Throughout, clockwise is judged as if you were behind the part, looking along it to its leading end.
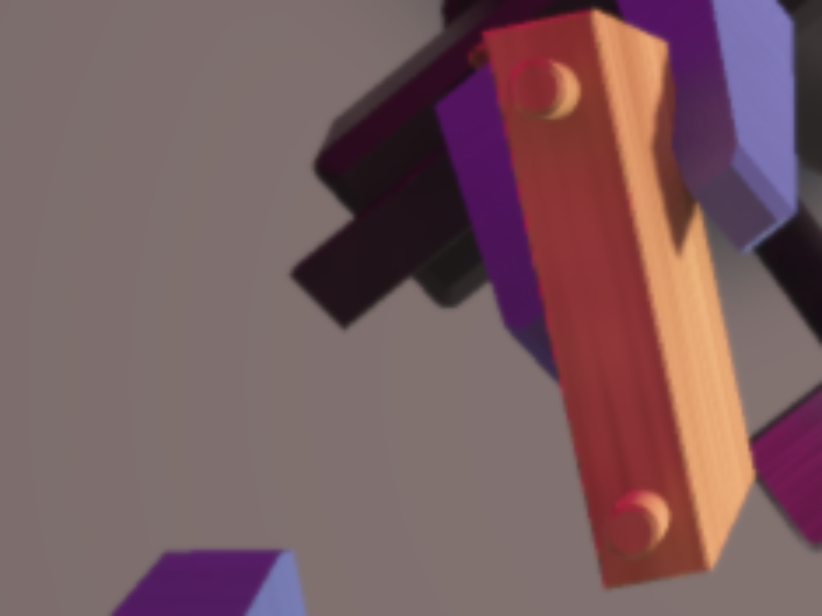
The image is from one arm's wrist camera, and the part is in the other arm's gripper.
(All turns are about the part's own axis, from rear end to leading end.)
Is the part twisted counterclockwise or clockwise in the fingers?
Counterclockwise
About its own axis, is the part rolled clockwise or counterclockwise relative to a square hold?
Counterclockwise
